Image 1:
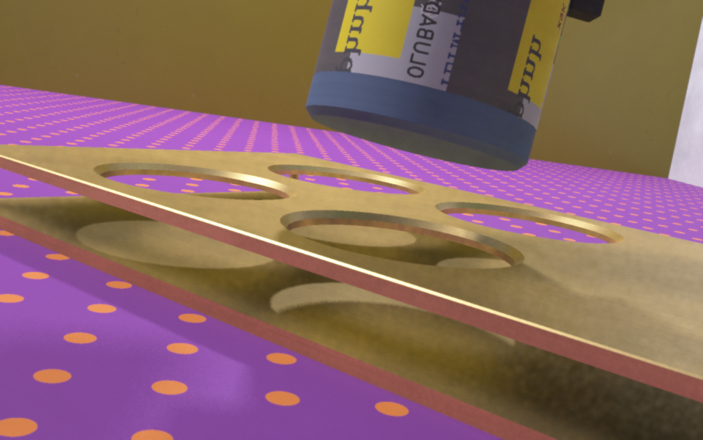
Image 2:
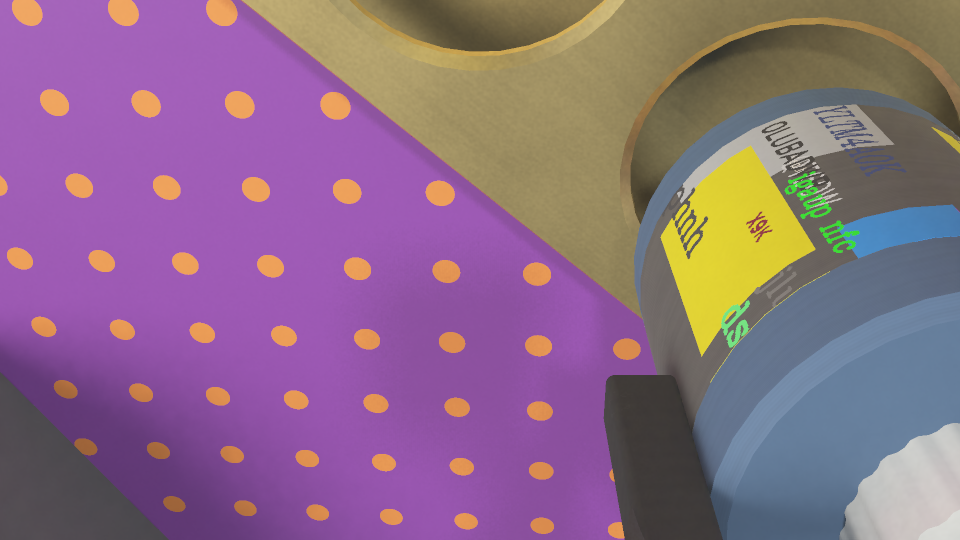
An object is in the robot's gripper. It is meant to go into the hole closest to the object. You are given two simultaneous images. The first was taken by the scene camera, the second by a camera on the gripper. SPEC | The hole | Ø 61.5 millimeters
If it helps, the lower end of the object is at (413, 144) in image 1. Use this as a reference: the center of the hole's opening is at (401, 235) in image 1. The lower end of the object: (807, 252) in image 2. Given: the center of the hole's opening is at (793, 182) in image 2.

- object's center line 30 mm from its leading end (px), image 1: (442, 33)
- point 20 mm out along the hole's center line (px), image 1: (413, 161)
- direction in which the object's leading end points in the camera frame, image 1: [-0.25, 0.97, 0.02]
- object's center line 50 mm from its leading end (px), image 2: (910, 422)
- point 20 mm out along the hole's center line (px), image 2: (807, 240)
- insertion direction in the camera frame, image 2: [0.12, -0.57, 0.81]
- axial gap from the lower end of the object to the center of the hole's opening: 24.6 mm
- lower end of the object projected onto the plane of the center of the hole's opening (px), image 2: (790, 180)
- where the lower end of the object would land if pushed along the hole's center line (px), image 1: (399, 235)

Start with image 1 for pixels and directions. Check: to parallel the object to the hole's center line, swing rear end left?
yes

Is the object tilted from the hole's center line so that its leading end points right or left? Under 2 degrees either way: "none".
left

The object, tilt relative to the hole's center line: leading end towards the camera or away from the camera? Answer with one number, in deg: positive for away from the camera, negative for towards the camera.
-8.9

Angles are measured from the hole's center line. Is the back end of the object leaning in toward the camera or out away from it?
away

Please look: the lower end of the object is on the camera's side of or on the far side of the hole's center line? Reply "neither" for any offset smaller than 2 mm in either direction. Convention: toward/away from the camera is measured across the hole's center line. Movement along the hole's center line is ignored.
neither

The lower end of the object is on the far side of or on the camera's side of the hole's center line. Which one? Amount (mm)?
far side, 0.3 mm

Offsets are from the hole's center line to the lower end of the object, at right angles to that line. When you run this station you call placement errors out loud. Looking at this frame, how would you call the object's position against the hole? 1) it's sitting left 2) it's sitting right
1

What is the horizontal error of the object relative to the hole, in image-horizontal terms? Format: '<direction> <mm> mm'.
left 0.6 mm
